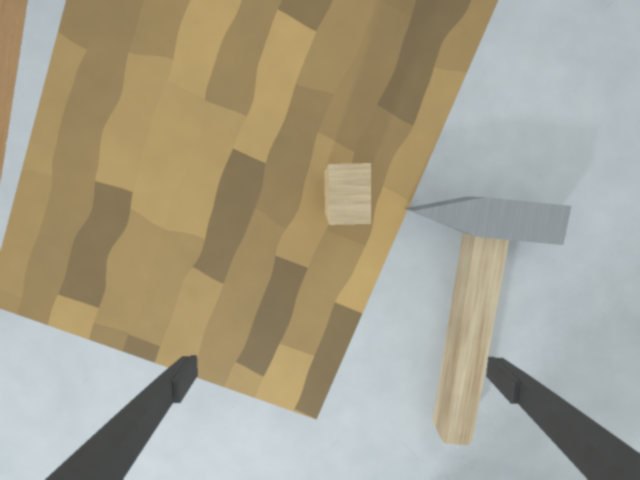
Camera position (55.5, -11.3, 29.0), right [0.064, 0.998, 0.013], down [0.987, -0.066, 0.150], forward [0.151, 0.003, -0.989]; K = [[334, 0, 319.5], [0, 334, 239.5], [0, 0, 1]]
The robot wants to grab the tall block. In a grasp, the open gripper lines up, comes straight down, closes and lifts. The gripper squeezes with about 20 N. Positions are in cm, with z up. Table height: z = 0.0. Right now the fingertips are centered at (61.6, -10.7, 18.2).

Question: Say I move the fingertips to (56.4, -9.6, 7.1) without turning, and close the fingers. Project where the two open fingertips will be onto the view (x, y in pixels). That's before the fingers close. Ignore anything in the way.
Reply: (265, 200) and (418, 202)

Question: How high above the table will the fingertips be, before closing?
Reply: 7.1 cm

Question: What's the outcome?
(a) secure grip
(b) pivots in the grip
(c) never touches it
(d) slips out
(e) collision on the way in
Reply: a

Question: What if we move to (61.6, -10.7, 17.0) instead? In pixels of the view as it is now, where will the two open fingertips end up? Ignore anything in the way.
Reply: (208, 348) and (470, 350)

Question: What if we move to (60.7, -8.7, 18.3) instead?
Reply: (252, 337) and (546, 339)

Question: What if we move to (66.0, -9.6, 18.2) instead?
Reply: (241, 475) and (513, 474)

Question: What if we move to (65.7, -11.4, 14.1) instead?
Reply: (222, 400) and (428, 401)
